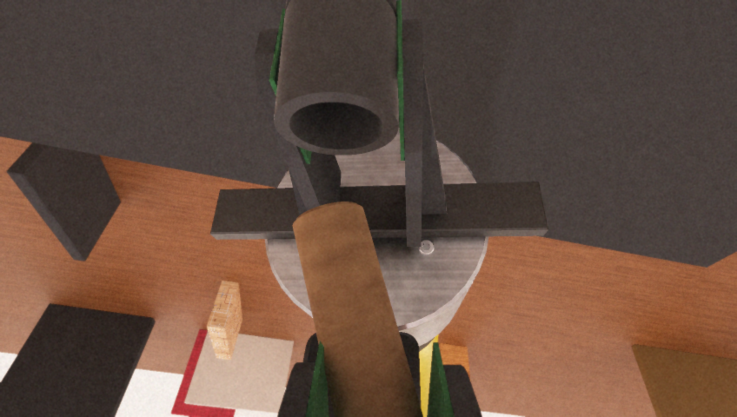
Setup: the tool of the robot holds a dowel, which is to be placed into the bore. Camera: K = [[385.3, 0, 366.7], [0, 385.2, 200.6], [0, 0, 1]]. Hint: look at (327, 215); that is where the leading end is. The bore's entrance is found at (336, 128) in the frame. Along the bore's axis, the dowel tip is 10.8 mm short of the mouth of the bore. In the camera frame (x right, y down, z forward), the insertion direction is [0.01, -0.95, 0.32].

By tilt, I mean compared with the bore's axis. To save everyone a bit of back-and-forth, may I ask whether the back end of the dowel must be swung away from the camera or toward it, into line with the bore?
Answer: Away
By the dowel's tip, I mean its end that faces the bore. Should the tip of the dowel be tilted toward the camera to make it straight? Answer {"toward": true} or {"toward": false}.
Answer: {"toward": true}
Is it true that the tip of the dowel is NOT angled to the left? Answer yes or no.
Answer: no
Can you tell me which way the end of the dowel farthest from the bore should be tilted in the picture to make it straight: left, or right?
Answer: Left
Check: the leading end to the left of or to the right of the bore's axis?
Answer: left
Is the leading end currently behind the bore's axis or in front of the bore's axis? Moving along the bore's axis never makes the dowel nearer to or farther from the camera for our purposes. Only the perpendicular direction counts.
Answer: behind
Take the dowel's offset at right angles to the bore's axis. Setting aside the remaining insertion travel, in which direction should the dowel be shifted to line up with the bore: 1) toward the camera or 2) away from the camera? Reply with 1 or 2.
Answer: 1
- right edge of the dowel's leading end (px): (358, 208)
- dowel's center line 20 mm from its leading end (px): (355, 324)
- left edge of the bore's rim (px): (289, 125)
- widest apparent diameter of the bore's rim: 94 px
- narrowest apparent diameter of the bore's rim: 47 px
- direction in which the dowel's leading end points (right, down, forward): [-0.27, -0.91, 0.32]
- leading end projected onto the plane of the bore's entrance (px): (330, 162)
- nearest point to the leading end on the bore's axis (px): (334, 190)
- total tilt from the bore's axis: 16°
